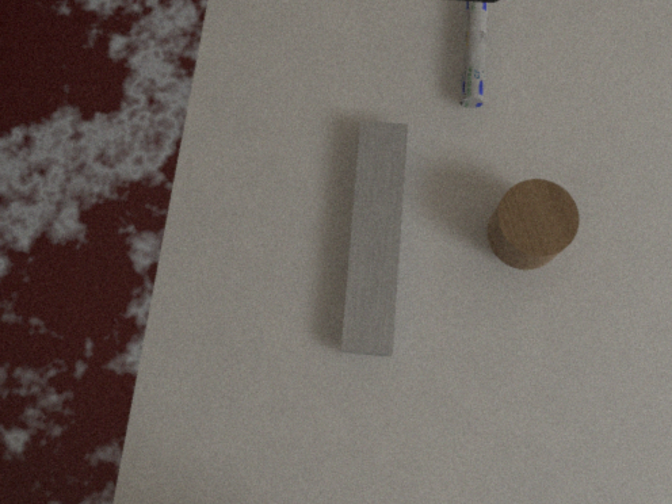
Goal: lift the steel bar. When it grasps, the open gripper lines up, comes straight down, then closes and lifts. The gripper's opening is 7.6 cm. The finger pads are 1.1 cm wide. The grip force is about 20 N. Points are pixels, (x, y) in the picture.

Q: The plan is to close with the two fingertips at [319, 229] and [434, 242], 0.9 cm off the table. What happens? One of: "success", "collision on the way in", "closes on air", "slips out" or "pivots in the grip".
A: success
